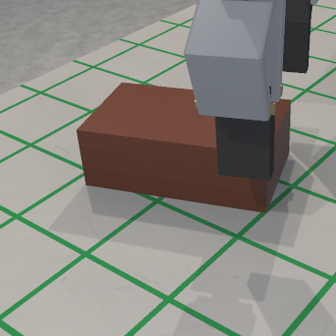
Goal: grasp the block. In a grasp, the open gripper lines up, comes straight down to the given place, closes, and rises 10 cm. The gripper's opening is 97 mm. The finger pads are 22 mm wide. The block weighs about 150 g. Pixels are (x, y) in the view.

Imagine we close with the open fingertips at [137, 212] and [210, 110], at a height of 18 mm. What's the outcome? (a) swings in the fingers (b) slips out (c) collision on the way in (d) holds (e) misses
d
